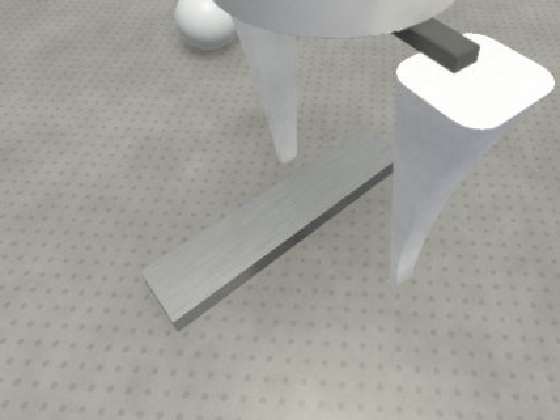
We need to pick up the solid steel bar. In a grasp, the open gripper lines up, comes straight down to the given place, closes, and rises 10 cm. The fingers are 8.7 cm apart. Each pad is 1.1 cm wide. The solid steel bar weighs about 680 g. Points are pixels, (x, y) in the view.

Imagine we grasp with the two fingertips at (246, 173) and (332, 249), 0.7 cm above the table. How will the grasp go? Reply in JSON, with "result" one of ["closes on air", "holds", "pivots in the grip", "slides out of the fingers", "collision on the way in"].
{"result": "holds"}
